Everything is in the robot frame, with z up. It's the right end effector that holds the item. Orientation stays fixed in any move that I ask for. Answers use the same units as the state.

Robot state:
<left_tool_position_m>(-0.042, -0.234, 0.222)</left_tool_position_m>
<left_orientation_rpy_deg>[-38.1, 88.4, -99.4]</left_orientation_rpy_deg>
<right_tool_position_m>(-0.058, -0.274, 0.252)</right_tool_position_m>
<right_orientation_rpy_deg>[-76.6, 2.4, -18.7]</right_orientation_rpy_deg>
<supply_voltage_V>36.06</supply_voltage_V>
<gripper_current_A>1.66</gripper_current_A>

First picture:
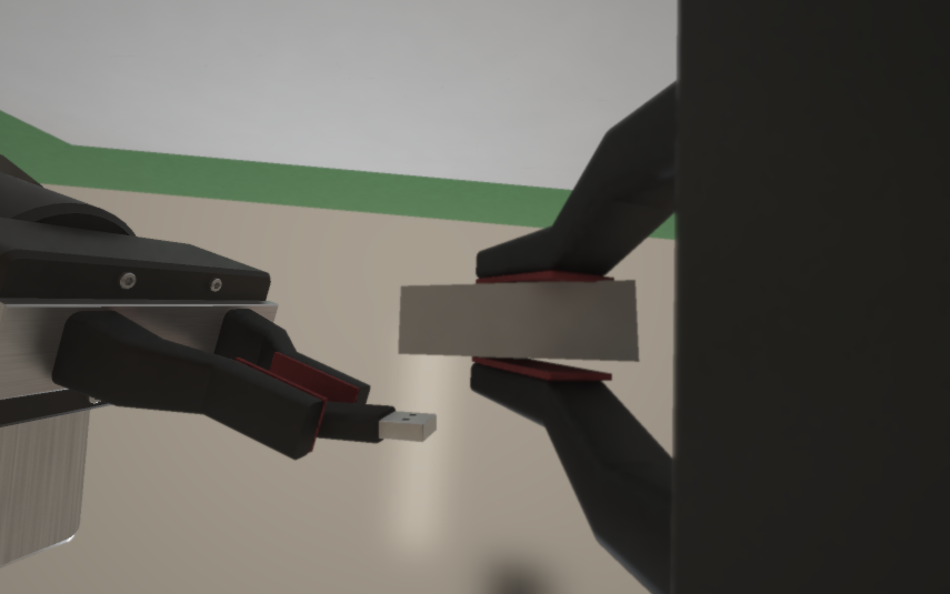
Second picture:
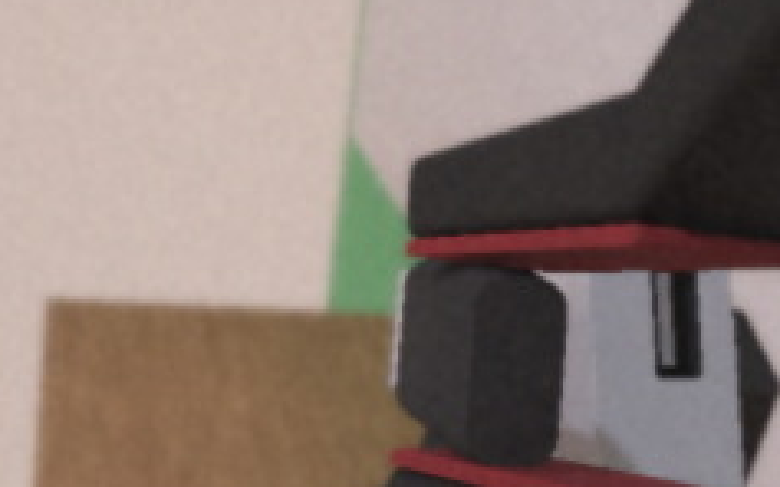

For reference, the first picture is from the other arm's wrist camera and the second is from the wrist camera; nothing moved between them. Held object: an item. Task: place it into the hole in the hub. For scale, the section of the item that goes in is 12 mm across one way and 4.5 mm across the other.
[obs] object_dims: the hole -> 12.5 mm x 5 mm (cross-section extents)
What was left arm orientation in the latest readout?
[-38.1, 88.4, -99.4]
